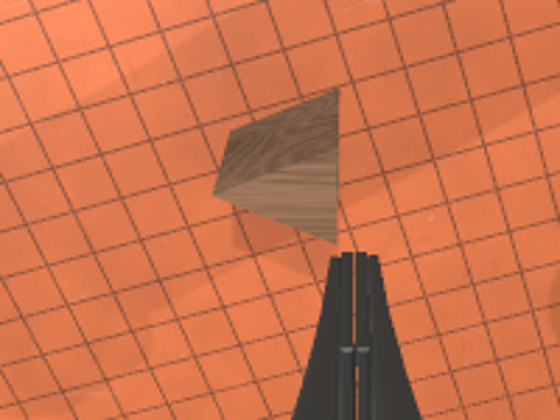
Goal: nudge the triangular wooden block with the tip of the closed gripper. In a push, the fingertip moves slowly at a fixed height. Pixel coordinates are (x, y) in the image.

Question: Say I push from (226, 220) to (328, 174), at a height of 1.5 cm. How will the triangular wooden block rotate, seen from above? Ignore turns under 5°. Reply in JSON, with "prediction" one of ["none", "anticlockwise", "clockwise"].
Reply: {"prediction": "anticlockwise"}
